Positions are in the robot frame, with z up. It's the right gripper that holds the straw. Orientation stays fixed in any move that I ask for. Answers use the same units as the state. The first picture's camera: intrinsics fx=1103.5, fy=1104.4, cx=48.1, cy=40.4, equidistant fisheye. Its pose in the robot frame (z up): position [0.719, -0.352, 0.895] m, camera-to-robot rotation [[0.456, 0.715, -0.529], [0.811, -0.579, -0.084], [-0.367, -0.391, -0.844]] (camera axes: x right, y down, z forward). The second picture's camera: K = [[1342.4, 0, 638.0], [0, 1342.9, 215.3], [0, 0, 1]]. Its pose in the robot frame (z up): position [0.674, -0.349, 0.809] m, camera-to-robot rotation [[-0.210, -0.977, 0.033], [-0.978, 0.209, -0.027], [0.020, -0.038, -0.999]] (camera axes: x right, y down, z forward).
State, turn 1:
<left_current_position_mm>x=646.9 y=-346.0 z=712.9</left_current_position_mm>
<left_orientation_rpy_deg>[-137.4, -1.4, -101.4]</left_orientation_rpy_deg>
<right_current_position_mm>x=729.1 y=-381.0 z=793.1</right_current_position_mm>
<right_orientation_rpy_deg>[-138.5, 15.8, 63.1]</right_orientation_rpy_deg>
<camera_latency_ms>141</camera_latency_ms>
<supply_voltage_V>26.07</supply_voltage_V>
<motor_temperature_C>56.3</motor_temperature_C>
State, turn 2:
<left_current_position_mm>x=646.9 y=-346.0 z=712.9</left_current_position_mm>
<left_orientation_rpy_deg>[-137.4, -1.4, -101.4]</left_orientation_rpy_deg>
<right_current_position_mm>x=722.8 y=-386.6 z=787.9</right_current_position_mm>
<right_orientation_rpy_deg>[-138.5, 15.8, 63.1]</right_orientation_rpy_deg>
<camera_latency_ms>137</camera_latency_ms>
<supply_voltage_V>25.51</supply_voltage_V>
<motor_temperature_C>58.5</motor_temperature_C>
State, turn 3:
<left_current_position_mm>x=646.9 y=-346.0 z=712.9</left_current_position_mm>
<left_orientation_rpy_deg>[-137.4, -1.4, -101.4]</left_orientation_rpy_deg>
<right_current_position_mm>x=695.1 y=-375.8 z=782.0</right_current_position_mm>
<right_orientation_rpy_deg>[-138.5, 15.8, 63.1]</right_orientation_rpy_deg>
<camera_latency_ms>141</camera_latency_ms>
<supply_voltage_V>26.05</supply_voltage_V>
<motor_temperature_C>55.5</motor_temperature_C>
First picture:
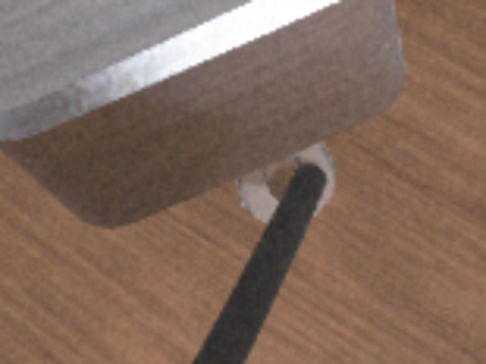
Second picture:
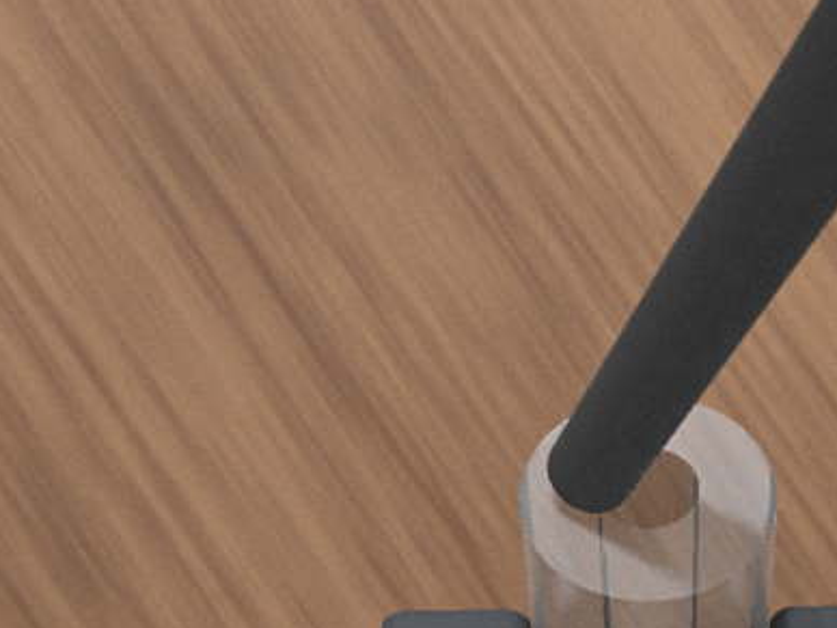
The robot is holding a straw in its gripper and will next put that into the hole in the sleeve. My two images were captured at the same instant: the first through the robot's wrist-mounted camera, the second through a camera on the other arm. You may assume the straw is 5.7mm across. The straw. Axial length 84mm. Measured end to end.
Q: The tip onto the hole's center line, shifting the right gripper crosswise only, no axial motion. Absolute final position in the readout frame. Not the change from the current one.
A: x=694.3 y=-379.3 z=782.2
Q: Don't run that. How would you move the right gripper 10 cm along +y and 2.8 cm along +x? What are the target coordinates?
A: x=723.1 y=-275.8 z=782.0
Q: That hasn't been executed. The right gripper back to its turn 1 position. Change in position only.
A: x=34.0 y=-5.2 z=11.1
